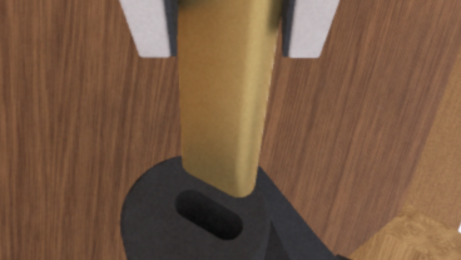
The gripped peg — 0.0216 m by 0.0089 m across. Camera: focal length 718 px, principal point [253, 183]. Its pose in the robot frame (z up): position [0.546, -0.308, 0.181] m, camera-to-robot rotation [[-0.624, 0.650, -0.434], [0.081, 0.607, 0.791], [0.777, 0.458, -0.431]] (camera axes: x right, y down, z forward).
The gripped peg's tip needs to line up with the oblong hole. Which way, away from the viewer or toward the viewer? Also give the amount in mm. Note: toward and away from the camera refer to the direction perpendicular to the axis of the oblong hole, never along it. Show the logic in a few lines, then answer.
Tip at [218, 172], oblong hole at [208, 214]
Gap along the axis ≈ 17.1 mm
Pushed straight in, it lands at [216, 199]
Its miss has a component of 15.1 px away from the viewer
Scale that way ≈ 3.08 px/mm
Offset = 15.1 / 3.08 = 4.9 mm
So: Toward, 4.9 mm

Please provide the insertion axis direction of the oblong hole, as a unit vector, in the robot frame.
[-0.04, 0.97, -0.22]

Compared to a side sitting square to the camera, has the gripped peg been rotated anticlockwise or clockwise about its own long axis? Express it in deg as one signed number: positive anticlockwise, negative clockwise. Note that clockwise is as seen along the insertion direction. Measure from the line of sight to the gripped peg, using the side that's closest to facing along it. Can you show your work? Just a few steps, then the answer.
Across its tip, its midline runs from [185, 154] to [252, 189]
Square to the camera, that would run from [179, 169] to [257, 174]
So it's rolled about 27° clockwise
So: -27

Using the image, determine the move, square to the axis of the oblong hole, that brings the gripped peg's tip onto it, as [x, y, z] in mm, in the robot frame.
[5.2, 0.5, 1.2]

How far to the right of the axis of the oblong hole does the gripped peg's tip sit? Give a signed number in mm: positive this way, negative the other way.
2.2

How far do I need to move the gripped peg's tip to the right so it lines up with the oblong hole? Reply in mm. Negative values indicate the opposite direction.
-2.2

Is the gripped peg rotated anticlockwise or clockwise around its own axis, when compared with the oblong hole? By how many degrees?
Anticlockwise, 3°

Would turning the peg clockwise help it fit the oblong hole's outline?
Yes.

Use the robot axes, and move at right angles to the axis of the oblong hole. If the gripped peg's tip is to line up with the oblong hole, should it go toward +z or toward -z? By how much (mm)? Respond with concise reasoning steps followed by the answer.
Move to the right ≈ -2.2 mm, along [-0.62, 0.15, 0.77]
Move away from the viewer ≈ -4.9 mm, along [-0.79, -0.17, -0.60]
z: -2.2 × 0.77 + -4.9 × -0.6 = 1.2 mm
So: +z, 1.2 mm
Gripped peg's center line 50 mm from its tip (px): [224, 59]
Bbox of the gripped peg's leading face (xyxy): [182, 148, 254, 197]
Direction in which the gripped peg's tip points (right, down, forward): [-0.07, 0.47, 0.88]
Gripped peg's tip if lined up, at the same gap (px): [209, 187]
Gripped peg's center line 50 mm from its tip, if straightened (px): [224, 59]
